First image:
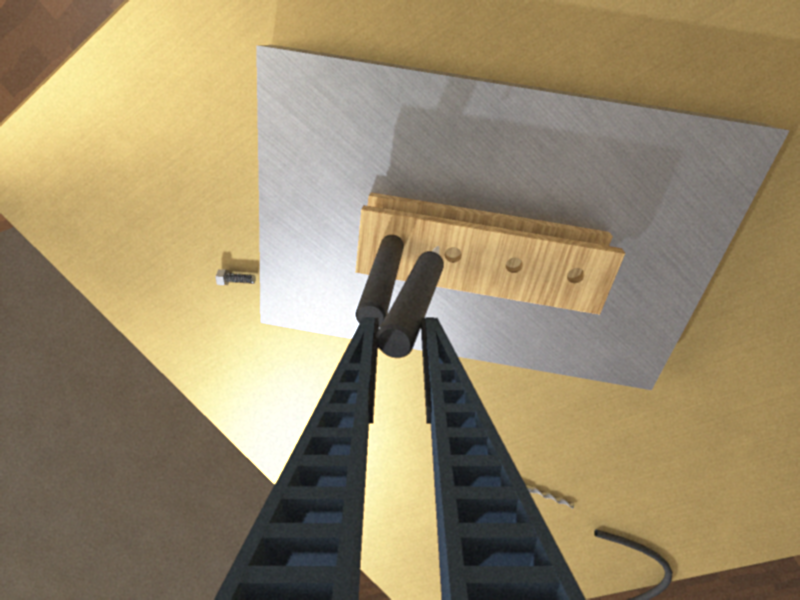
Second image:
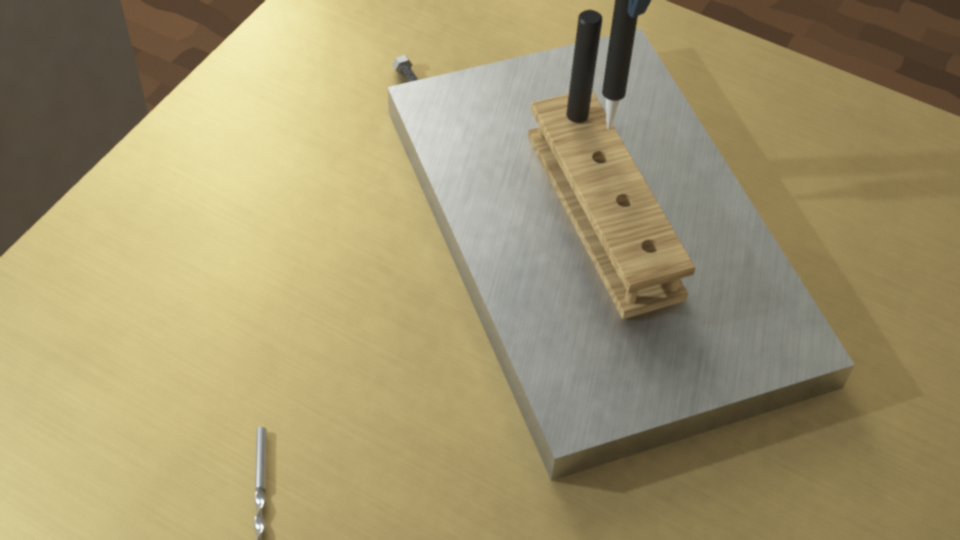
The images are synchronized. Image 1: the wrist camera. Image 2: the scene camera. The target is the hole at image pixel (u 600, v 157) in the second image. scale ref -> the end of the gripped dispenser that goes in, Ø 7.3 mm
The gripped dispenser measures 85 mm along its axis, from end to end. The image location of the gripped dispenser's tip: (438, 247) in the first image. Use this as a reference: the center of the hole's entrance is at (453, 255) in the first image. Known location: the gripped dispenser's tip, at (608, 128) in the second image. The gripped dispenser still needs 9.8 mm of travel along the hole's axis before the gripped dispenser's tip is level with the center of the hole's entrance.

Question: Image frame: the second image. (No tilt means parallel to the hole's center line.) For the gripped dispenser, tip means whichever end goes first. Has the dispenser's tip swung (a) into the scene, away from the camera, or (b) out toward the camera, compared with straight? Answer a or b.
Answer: b
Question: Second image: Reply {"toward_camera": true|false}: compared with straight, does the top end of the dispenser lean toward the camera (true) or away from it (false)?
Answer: {"toward_camera": false}
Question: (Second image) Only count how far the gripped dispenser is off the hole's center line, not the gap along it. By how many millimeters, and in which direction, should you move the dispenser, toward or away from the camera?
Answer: 10.2 mm toward the camera
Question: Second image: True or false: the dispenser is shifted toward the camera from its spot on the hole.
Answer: False
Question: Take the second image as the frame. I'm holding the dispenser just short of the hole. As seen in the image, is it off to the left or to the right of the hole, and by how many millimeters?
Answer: To the right, 1.7 mm
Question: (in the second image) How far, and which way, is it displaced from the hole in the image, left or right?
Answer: 1.7 mm right
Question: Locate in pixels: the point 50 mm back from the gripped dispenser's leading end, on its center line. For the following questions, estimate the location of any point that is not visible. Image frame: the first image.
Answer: (417, 293)
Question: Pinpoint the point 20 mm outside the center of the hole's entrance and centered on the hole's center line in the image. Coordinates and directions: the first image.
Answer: (452, 274)
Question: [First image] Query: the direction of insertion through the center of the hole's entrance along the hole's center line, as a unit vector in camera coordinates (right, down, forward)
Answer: [0.10, -0.49, 0.87]
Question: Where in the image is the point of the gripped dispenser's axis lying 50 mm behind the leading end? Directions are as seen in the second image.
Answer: (621, 42)
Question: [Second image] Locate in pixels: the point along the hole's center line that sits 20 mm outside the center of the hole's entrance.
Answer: (604, 128)
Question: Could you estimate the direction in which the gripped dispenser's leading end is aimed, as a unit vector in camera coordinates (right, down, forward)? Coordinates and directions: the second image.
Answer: [-0.05, 0.70, 0.71]
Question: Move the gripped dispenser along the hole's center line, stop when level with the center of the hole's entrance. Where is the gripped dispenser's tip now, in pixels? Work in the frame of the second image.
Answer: (606, 142)
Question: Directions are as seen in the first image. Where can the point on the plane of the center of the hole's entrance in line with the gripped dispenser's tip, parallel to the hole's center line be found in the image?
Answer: (438, 239)
